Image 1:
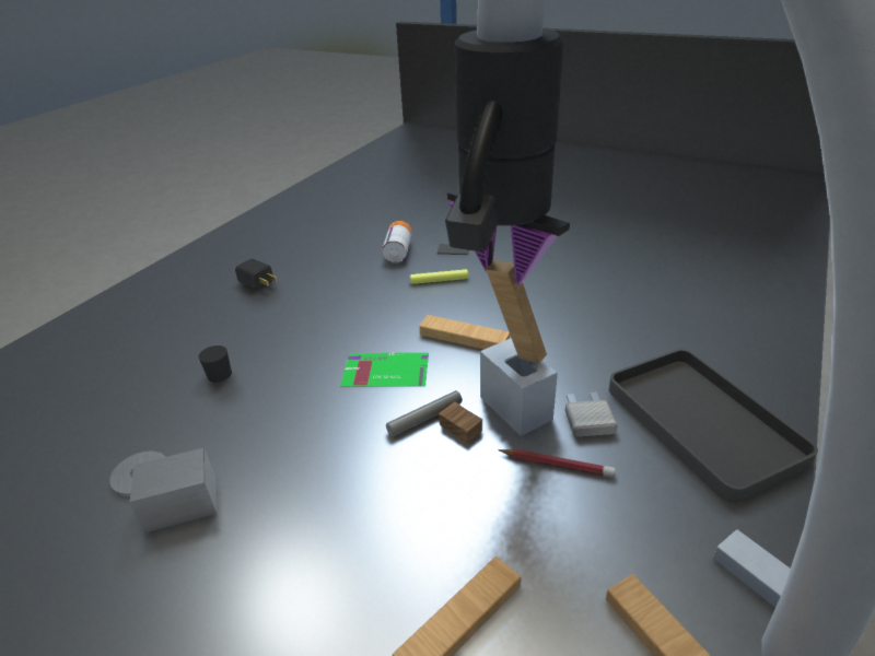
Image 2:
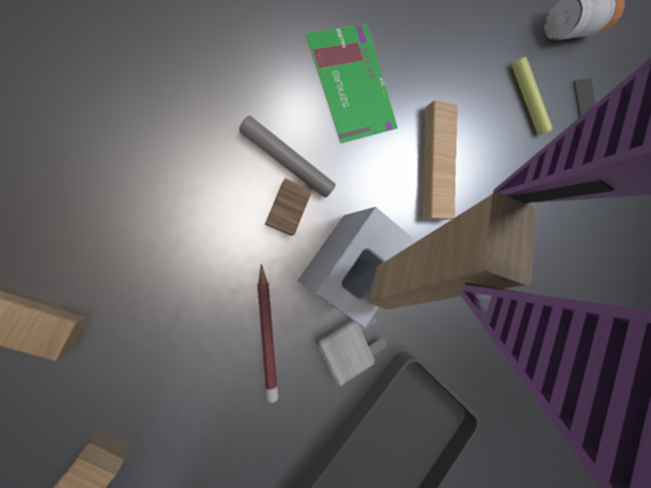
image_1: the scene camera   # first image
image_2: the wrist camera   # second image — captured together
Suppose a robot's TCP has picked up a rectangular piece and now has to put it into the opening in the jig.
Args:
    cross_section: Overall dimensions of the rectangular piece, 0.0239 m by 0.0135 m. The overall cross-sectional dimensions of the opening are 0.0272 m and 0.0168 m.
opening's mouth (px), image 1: x=520, y=365
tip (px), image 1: x=532, y=355
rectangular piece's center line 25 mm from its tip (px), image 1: x=525, y=334
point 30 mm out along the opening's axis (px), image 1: x=522, y=338
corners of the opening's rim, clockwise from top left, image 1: x=504, y=360, x=519, y=354, x=538, y=369, x=523, y=376
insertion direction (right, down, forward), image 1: [0.04, 0.81, 0.58]
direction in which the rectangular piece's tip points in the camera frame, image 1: [0.35, 0.77, 0.54]
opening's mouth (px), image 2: x=363, y=274
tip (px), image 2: x=383, y=287
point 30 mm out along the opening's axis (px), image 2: x=388, y=280
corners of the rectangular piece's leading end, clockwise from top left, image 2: x=377, y=264, x=397, y=272, x=389, y=310, x=367, y=303
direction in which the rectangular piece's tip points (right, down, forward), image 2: [-0.16, 0.28, 0.94]
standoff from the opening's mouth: 5.1 mm
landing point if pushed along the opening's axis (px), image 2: x=379, y=286
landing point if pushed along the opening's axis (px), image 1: x=532, y=360

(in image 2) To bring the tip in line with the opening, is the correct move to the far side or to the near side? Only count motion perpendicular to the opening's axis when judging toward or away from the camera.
near side

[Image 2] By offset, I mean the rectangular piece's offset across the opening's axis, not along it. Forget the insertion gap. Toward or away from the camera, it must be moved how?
Toward the camera

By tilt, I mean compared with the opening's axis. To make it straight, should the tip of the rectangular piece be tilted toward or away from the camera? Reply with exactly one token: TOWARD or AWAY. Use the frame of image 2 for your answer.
TOWARD

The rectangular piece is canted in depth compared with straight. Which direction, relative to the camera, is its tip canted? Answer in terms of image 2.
Away from the camera

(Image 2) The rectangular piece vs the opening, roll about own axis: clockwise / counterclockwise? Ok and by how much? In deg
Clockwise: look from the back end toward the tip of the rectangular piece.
counterclockwise, 15°

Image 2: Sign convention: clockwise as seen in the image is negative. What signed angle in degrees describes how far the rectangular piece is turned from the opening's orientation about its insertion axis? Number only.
15

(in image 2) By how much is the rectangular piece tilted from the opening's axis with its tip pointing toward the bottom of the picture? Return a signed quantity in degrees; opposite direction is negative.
14

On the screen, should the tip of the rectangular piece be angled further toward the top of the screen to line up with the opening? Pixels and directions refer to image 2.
Yes
